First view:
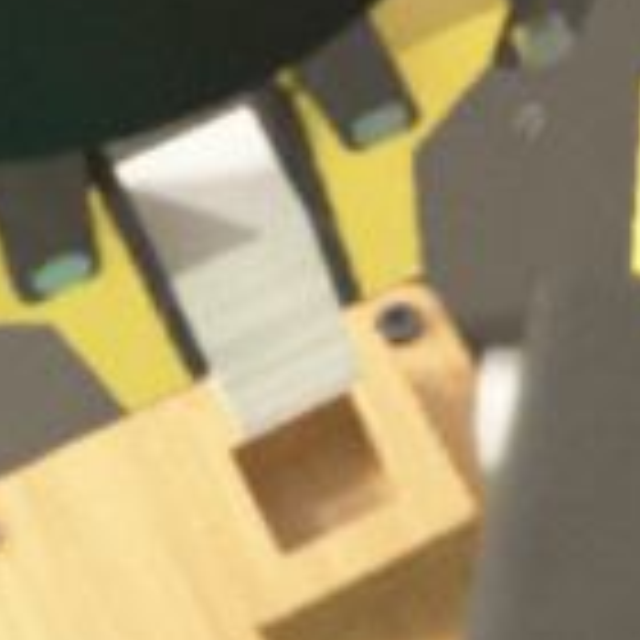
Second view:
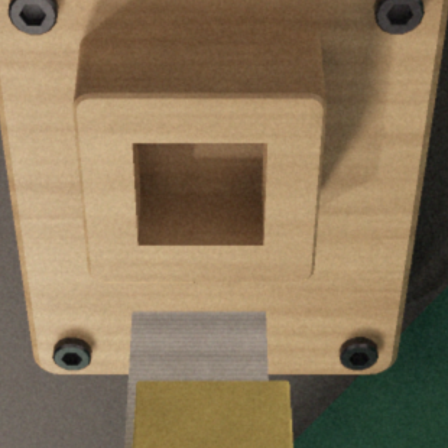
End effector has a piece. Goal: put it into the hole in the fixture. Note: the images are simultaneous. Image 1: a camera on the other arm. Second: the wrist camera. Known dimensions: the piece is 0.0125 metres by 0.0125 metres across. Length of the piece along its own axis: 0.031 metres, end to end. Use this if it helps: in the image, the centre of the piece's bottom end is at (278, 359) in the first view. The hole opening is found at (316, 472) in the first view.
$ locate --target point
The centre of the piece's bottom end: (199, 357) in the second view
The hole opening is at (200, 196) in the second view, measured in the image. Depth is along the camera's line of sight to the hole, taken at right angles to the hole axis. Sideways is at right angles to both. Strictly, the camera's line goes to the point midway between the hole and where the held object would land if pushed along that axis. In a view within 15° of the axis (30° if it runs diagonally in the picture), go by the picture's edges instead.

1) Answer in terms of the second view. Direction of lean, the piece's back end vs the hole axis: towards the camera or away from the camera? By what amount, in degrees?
0°
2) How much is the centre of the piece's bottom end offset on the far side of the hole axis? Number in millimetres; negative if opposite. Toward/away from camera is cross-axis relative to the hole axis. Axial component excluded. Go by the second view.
-0.8
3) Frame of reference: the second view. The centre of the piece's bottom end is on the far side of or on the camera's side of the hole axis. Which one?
camera's side
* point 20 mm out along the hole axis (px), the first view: (280, 386)
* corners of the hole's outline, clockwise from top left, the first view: (226, 449), (349, 388), (407, 494), (282, 558)
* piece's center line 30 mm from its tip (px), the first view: (211, 197)
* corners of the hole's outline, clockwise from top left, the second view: (132, 143), (267, 143), (263, 245), (137, 245)
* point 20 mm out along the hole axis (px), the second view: (199, 325)
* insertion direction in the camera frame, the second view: [0.00, -0.76, 0.65]
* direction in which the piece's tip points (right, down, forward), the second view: [0.00, -0.76, 0.65]
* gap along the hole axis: 25.2 mm
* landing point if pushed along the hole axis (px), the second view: (200, 190)
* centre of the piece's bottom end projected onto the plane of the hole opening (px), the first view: (323, 468)
